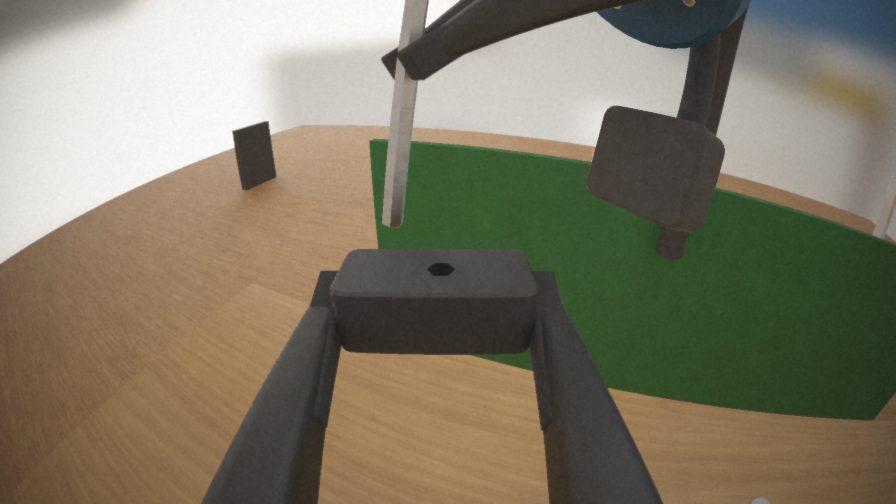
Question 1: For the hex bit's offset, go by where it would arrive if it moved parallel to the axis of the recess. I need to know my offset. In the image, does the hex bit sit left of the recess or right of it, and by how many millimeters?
Left of it, 11.2 mm
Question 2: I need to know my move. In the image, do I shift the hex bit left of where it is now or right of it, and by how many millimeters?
Right of it, 11.2 mm
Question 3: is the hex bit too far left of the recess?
yes
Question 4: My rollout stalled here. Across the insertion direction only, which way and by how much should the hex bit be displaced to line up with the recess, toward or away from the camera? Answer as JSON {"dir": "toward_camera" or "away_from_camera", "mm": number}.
{"dir": "toward_camera", "mm": 25.2}
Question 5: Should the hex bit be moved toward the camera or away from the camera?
toward the camera
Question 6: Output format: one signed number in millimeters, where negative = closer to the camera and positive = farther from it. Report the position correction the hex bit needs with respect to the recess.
-25.2
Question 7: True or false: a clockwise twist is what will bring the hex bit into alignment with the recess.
True
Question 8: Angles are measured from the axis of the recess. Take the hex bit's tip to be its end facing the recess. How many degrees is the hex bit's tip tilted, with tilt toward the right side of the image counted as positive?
-8°
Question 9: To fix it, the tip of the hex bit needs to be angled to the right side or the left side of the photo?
It needs to be angled to the right side.
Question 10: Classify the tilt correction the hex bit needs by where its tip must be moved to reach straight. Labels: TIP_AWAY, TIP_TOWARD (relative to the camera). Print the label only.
TIP_TOWARD
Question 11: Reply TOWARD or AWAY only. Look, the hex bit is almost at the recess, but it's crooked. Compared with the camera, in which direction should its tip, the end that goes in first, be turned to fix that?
TOWARD
